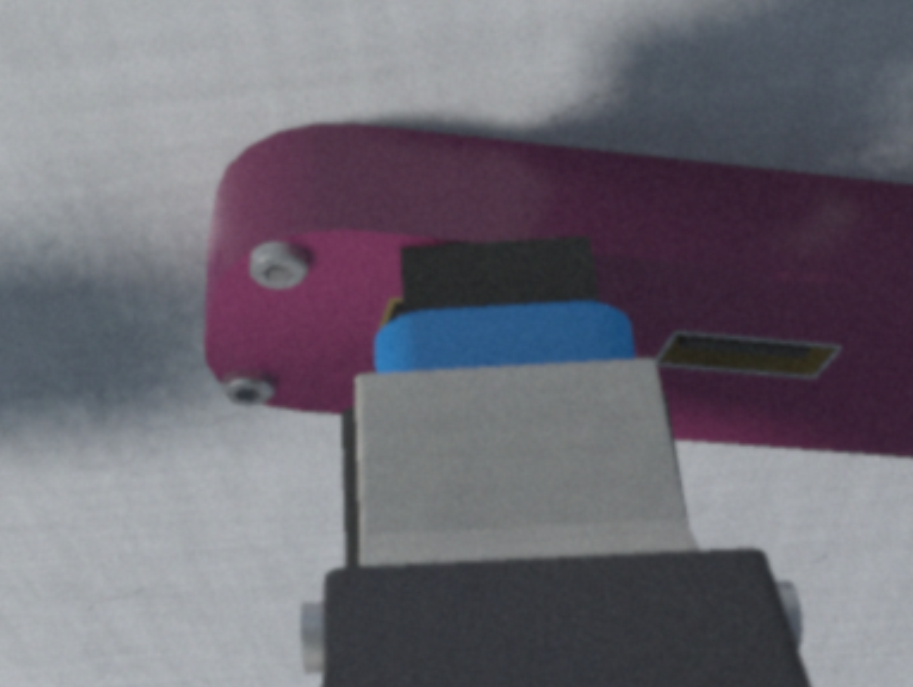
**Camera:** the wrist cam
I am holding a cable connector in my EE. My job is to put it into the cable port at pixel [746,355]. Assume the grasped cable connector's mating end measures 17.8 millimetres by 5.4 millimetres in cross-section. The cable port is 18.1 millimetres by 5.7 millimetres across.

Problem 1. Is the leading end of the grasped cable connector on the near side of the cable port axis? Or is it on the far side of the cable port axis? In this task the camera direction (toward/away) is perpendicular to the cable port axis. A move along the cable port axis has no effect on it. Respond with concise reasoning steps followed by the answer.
Tip at (493, 256), cable port at (746, 355)
Gap along the axis ≈ 0.2 mm
Pushed straight in, it lands at (493, 255)
Its miss has a component of 139.0 px to the near side
Scale that way ≈ 5.51 px/mm
Offset = 139.0 / 5.51 = 25.2 mm
Final answer: Near side

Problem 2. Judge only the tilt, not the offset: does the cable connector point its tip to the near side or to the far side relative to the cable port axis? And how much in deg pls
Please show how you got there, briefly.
Tip at (493, 256)
10 mm back along its center line: (502, 344)
If it were straight, that would be at (502, 344)
The difference has a component of 0.0 px to the far side
At about 6.02 px/mm, that's 0.0 / 6.02 = 0.0 mm
Its rear end leans asin(0.0 / 10) = 0° that way
Final answer: 0°

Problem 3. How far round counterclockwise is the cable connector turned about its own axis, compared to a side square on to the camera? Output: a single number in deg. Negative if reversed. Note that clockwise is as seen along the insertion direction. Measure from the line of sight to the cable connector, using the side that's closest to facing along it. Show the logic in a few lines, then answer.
Across its tip, its midline runs from (400, 262) to (587, 251)
Square to the camera, that would run from (400, 267) to (587, 246)
So it's rolled about 5° clockwise
Final answer: -5

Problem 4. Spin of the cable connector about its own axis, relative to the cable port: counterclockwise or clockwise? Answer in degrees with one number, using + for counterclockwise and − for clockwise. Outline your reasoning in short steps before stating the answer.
Across its tip, its midline runs from (400, 262) to (587, 251)
Matched to the cable port, that would run from (402, 248) to (582, 265)
So it's rolled about 14° counterclockwise
Final answer: 14

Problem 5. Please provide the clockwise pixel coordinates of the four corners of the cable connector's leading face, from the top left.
(399, 245), (589, 233), (584, 268), (400, 279)

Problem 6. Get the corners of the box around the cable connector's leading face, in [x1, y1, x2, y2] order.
[399, 233, 589, 279]

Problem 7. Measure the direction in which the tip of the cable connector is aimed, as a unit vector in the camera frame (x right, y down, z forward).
[-0.02, -0.86, 0.52]

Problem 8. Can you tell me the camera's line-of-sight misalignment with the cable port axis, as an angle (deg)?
59°

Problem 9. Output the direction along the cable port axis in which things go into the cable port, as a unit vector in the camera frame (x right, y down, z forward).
[-0.02, -0.86, 0.52]
